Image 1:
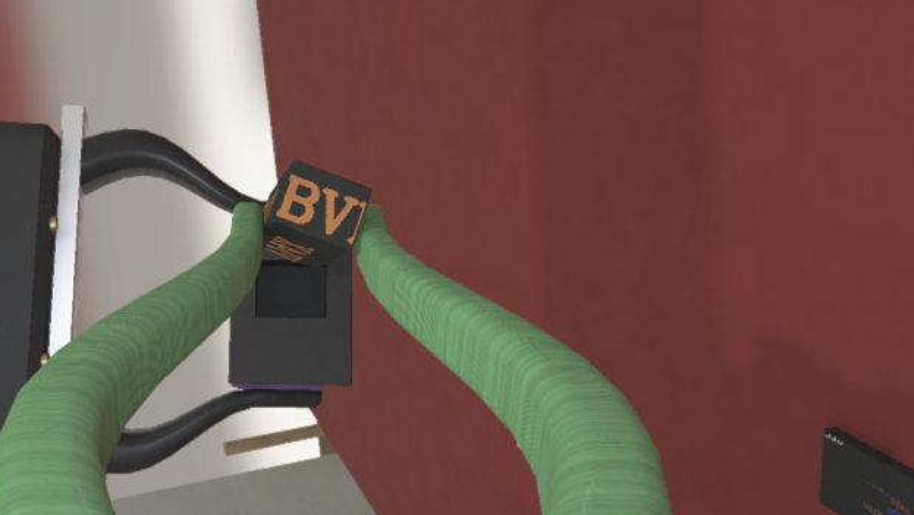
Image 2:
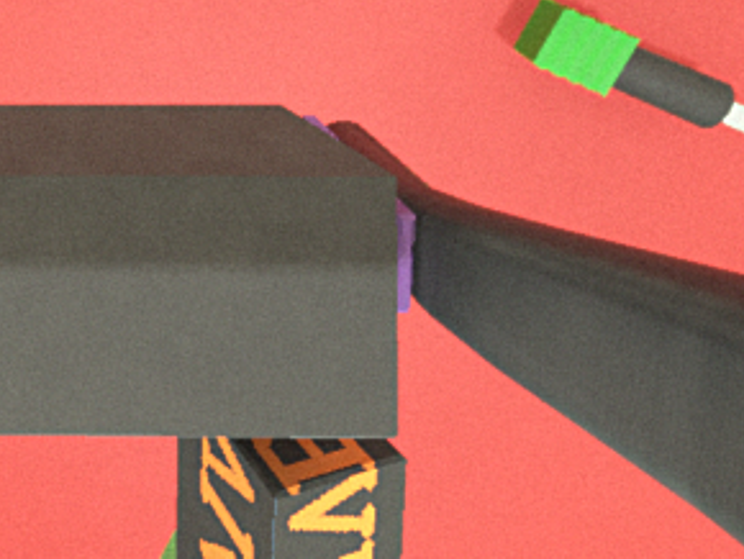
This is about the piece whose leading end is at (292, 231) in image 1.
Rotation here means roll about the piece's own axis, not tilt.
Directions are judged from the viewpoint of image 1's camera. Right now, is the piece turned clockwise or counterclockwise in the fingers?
Clockwise

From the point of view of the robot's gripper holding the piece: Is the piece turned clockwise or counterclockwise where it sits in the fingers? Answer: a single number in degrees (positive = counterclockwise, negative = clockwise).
-19

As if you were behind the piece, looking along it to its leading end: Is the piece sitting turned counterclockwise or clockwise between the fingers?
Clockwise

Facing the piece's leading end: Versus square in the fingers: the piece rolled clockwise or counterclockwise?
Counterclockwise
